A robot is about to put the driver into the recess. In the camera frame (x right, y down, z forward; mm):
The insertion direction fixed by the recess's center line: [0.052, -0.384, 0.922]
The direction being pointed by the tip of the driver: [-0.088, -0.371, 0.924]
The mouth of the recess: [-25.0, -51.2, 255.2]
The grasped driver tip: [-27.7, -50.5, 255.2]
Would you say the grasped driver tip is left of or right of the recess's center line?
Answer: left

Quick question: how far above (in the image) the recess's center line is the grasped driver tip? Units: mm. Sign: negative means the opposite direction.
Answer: -0.7

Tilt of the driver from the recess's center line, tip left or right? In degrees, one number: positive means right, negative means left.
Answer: -8

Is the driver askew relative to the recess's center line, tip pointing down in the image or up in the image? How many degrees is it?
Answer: down, 1°
